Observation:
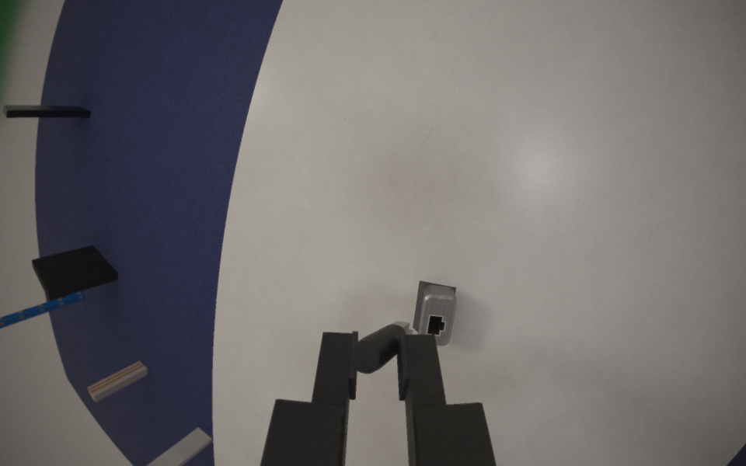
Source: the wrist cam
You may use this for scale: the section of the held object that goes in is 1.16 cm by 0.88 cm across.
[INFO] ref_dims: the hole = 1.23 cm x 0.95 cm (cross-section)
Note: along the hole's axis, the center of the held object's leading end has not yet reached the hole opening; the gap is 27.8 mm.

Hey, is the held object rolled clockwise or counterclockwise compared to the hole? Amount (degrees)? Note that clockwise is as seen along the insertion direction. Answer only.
1.1 degrees counterclockwise
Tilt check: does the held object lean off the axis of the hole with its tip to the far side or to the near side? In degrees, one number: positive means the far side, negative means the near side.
18.0
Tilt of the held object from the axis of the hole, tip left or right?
Right
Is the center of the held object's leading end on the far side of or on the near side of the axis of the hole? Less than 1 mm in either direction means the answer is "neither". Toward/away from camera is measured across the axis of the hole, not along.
Near side
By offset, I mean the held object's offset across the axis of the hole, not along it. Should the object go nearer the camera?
No
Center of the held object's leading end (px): (401, 332)
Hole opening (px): (434, 325)
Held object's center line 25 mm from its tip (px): (387, 342)
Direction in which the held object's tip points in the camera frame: [0.35, 0.13, 0.93]
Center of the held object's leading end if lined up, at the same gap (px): (435, 349)
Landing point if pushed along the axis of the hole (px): (405, 310)
